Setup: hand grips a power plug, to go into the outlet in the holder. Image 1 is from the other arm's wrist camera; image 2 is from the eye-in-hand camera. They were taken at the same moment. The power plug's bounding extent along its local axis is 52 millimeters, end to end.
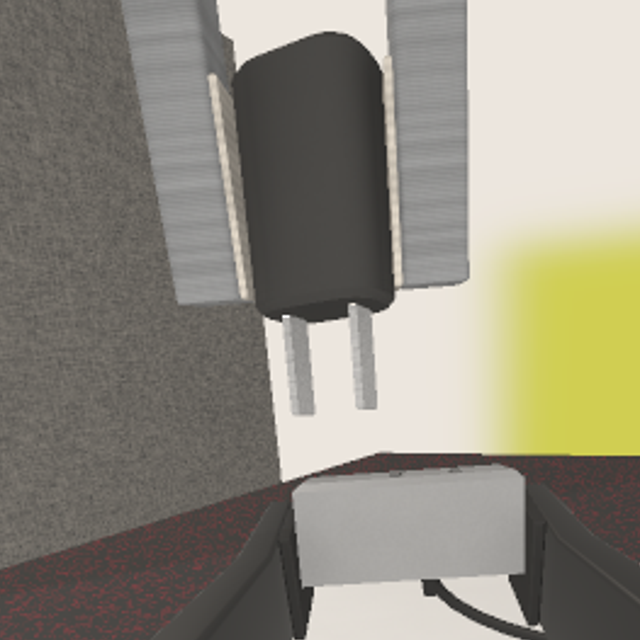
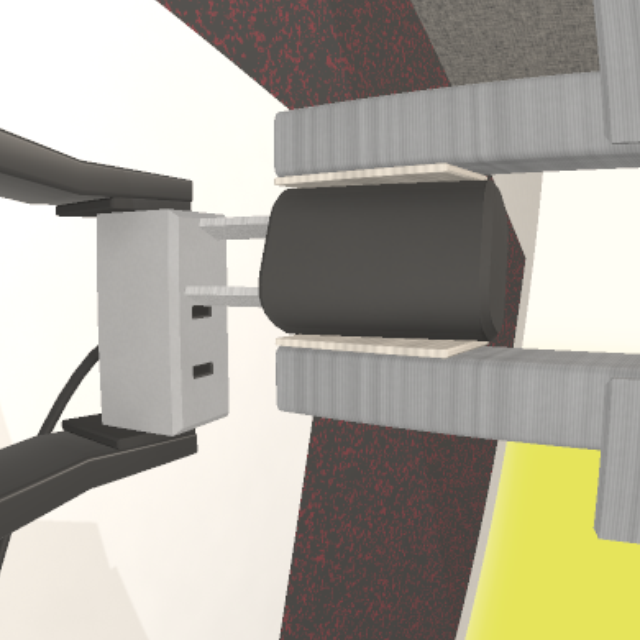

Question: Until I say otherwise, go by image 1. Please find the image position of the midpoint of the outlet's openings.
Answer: (425, 472)

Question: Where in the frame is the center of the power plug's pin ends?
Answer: (334, 412)

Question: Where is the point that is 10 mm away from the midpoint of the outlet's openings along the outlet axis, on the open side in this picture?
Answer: (422, 425)

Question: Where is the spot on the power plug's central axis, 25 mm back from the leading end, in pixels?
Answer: (322, 260)

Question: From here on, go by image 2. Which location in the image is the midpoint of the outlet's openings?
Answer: (202, 341)

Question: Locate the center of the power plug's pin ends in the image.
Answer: (200, 262)

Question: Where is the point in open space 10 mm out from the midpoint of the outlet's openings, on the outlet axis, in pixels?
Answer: (242, 343)

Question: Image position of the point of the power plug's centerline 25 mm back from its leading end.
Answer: (329, 261)

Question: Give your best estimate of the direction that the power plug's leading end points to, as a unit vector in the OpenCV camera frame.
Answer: [-0.91, -0.01, 0.42]

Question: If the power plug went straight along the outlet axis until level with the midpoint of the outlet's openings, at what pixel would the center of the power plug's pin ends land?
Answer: (142, 262)

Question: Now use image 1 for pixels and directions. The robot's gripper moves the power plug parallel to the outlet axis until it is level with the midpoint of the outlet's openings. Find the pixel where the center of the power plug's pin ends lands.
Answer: (340, 486)

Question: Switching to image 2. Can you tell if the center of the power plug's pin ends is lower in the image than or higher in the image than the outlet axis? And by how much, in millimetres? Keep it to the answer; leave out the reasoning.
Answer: higher, 15.3 mm

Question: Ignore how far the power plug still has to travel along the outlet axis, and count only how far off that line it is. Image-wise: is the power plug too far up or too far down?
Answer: Too far up

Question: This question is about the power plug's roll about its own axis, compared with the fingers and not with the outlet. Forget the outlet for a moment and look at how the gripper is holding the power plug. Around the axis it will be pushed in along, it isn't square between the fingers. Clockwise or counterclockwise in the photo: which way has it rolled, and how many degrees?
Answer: clockwise, 21.4 degrees

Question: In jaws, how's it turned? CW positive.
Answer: +21.4°

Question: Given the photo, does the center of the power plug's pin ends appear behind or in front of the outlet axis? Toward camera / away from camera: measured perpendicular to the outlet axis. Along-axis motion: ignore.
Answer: in front

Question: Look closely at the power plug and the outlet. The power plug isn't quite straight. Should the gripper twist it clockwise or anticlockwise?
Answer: anticlockwise

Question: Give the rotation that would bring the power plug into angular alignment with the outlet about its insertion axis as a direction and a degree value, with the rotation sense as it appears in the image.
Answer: anticlockwise 21.4 deg

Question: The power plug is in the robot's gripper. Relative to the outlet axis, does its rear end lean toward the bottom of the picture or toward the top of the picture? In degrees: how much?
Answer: up, 0.1°

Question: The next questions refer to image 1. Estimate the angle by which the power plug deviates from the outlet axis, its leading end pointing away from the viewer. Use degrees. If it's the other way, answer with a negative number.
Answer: -0.6

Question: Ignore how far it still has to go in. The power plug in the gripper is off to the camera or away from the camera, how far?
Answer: To the camera, 19.6 mm.

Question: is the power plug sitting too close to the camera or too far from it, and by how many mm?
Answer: too close to the camera, 19.6 mm
